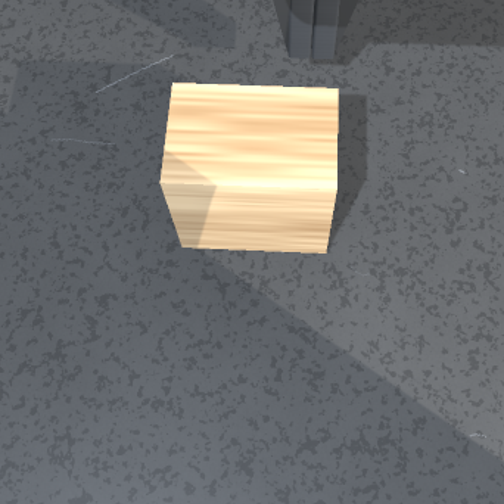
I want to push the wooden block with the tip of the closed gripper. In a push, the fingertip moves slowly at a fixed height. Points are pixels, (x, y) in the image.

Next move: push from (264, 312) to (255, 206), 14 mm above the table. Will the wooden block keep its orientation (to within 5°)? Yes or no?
Yes
